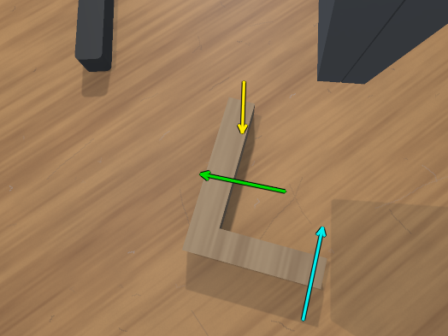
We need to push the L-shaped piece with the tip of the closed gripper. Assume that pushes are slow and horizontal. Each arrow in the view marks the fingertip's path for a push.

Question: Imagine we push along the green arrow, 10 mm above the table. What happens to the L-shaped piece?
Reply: It slides, and turns counterclockwise by about 15° (seen from above).
